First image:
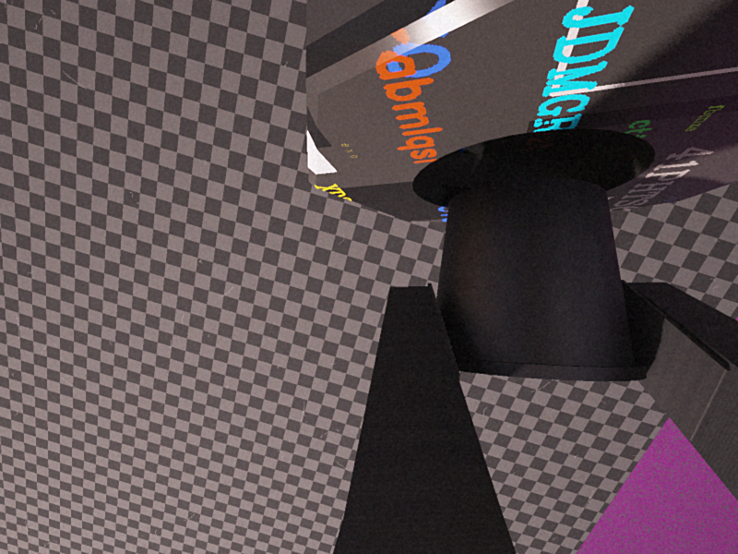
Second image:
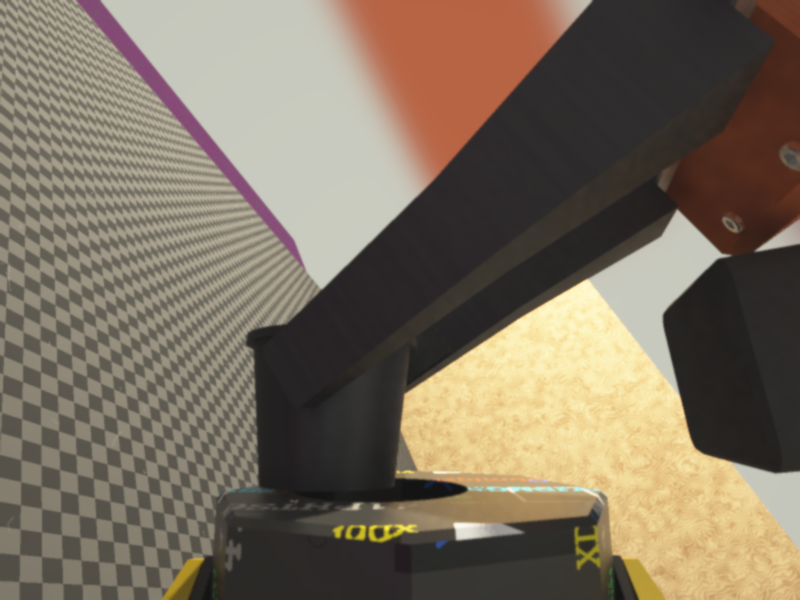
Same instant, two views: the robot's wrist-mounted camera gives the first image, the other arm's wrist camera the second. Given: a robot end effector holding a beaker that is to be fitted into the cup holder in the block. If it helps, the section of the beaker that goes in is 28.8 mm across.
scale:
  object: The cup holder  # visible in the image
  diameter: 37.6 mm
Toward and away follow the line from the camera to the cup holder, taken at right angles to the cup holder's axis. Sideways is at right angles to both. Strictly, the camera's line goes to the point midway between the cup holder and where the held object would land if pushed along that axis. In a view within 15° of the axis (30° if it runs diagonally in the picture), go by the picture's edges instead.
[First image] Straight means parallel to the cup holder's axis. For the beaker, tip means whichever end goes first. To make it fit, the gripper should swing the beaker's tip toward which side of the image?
Left

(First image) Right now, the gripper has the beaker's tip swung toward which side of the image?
Right

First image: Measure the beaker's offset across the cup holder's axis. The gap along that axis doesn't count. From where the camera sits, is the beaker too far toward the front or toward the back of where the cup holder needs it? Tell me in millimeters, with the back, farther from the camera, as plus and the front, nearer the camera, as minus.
+11.6 mm
